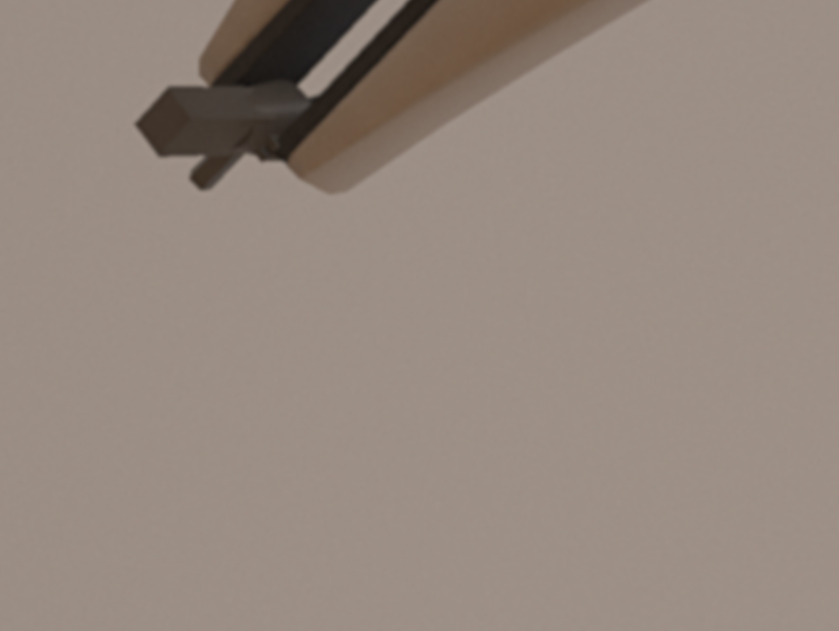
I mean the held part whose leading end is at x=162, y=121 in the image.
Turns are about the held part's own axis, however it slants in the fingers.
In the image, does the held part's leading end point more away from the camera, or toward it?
Toward
